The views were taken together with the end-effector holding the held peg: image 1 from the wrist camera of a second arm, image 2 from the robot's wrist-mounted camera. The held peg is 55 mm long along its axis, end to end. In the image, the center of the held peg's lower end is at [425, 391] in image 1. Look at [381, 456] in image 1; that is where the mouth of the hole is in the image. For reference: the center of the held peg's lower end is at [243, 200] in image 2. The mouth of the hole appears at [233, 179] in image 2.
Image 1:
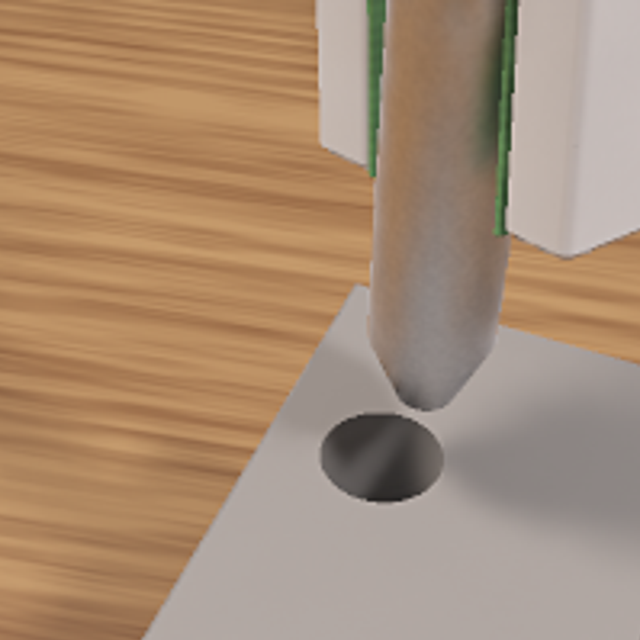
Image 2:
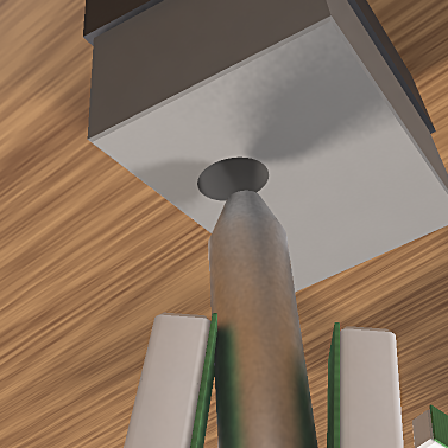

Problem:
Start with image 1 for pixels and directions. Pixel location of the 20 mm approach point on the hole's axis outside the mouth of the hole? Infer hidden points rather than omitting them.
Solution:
[397, 315]
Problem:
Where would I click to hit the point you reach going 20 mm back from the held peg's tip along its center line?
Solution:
[442, 232]
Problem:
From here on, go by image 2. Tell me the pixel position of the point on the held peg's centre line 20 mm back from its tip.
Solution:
[254, 307]
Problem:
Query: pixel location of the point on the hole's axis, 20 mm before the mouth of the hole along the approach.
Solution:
[246, 275]
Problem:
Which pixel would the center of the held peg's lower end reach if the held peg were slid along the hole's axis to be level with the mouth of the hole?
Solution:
[238, 165]
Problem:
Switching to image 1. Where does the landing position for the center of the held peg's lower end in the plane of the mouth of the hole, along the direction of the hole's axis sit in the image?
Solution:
[418, 444]
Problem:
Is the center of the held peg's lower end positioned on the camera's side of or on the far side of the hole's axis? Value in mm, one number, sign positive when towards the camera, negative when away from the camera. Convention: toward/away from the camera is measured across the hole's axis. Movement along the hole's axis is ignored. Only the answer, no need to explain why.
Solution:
-2.4
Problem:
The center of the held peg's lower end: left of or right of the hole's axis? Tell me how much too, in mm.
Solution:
3.9 mm right
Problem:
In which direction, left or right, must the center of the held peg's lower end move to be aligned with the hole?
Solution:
Left
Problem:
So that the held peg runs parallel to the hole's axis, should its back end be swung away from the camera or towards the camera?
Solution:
Towards
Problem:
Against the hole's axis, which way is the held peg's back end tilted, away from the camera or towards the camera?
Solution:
Away
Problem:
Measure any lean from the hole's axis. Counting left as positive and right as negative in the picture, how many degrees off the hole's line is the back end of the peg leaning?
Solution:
2°
